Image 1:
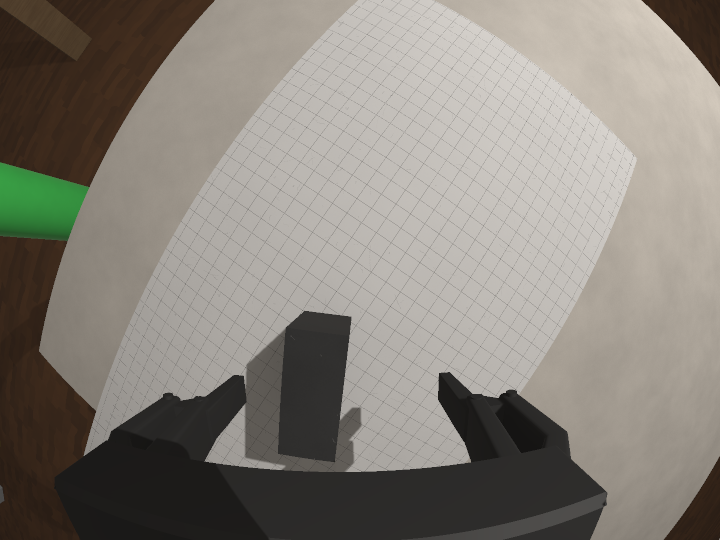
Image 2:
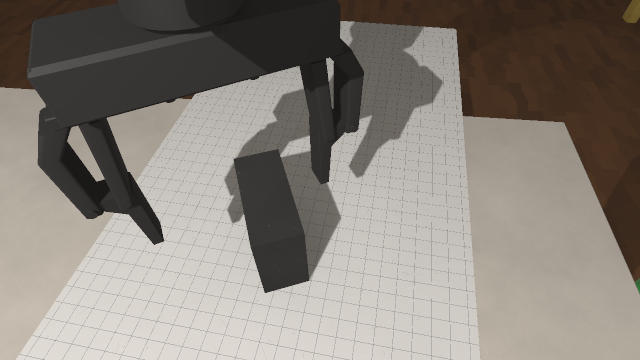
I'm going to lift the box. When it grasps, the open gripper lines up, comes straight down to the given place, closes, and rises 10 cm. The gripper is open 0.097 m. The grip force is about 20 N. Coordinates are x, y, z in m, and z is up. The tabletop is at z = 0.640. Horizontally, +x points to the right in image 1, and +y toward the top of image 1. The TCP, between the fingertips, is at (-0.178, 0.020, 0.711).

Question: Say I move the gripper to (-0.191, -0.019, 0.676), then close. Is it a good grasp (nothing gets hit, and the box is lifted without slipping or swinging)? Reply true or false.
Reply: true

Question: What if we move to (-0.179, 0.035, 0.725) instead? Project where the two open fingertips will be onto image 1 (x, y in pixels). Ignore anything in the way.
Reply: (232, 369) and (446, 366)

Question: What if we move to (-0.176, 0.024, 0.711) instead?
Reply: (249, 381) and (444, 378)

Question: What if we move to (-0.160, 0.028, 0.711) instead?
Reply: (279, 376) and (474, 369)

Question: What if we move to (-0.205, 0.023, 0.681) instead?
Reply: (219, 362) and (381, 363)

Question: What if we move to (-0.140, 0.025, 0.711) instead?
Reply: (319, 382) and (509, 370)

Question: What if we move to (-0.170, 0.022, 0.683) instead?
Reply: (274, 369) and (442, 365)

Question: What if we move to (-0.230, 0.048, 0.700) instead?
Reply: (166, 325) and (334, 327)

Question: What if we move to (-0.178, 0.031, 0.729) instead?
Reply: (231, 379) and (448, 377)
